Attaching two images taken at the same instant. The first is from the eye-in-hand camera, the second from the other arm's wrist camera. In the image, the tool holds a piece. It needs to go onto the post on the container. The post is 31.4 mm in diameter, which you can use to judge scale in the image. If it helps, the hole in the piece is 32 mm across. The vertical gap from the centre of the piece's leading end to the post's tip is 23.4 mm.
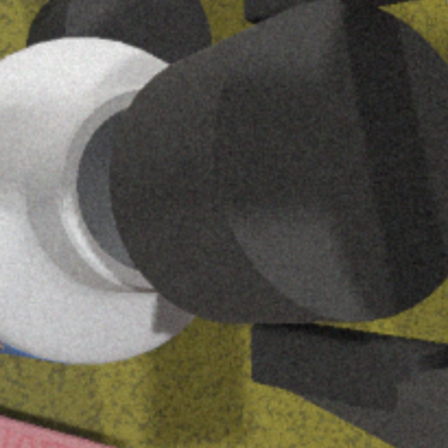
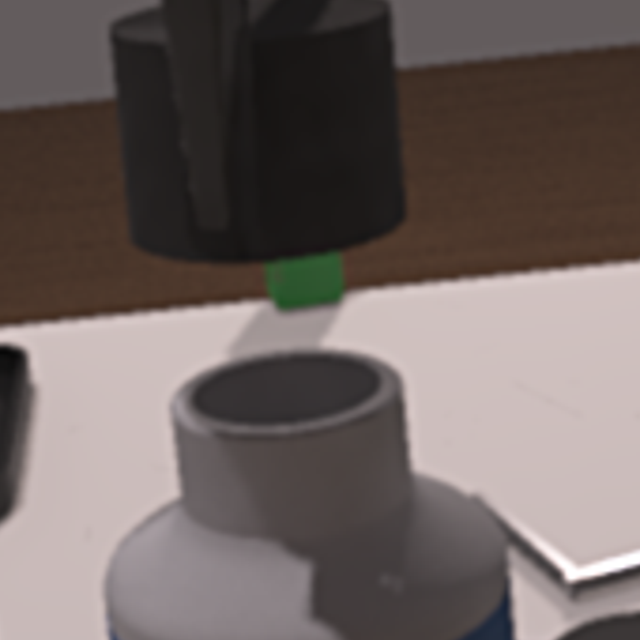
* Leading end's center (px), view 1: (236, 185)
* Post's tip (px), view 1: (158, 187)
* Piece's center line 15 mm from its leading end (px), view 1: (296, 172)
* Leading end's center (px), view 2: (268, 224)
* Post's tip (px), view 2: (286, 388)
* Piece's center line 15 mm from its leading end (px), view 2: (258, 112)
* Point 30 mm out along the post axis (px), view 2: (263, 172)
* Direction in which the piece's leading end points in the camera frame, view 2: [0.08, 0.98, 0.17]
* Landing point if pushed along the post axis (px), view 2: (286, 393)
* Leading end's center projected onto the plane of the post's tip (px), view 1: (162, 198)
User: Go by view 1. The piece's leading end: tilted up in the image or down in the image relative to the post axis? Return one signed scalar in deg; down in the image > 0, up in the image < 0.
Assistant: 2
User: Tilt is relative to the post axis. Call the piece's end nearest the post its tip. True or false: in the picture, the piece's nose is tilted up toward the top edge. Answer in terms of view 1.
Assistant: False
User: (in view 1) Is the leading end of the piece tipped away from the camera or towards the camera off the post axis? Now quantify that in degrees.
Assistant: 1 degree towards
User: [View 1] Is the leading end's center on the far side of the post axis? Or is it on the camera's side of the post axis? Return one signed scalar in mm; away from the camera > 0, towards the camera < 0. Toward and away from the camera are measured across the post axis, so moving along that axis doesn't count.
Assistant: 0
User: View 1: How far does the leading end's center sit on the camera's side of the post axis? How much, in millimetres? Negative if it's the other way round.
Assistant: 0
